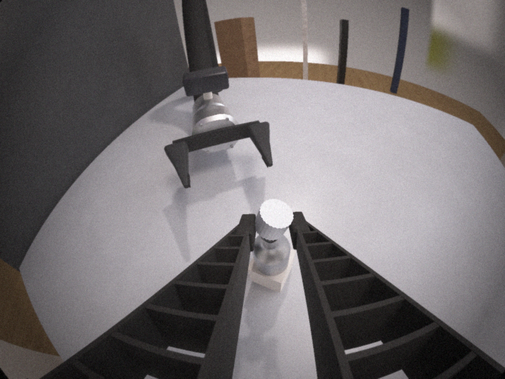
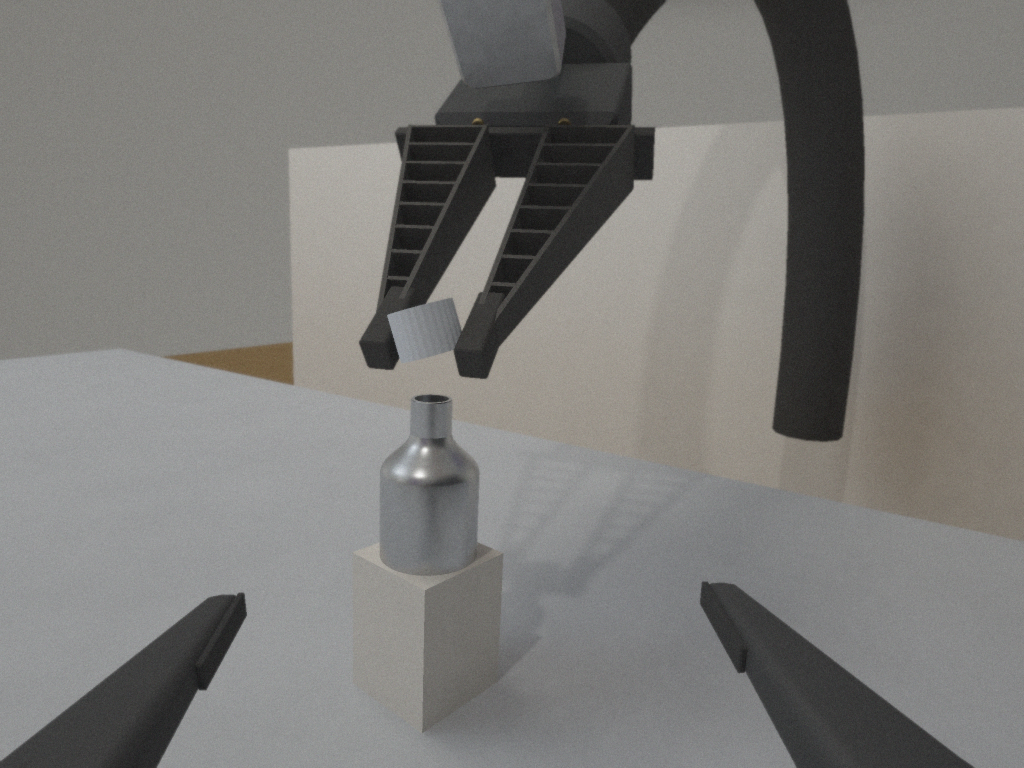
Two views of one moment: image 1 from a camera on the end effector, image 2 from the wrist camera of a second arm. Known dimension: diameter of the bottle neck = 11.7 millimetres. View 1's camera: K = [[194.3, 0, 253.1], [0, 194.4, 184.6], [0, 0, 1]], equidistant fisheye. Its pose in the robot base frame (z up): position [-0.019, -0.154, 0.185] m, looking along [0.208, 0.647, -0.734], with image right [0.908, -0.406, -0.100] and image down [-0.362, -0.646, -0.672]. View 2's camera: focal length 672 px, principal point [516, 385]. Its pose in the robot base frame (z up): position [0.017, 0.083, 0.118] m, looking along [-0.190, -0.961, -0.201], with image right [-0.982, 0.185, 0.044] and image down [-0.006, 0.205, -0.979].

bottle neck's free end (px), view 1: [270, 234]
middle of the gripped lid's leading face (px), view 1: [269, 226]
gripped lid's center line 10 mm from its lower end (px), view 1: [274, 216]
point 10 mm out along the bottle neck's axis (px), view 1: [269, 227]
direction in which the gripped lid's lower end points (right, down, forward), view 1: [-0.21, 0.66, 0.72]
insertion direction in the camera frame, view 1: [0.10, 0.67, 0.73]
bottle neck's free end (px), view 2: [431, 398]
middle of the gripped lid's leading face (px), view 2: [433, 354]
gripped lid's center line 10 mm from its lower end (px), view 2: [423, 319]
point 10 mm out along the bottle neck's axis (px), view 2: [432, 363]
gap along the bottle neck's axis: 12 mm
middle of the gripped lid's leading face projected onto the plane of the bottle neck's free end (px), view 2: [432, 397]
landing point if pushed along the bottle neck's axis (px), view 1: [270, 235]
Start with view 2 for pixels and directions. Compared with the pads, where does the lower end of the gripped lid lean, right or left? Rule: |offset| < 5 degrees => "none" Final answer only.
right
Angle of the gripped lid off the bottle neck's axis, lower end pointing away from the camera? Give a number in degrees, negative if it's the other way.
-6.4
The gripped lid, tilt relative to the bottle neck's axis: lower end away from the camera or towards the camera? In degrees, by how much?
towards, 6.4 degrees
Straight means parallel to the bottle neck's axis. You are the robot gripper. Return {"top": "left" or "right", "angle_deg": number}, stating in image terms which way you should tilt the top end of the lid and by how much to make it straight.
{"top": "right", "angle_deg": 16.9}
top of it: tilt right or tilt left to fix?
right
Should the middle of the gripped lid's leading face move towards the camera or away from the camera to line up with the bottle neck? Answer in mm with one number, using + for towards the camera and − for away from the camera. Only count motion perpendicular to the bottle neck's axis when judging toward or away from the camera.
+1
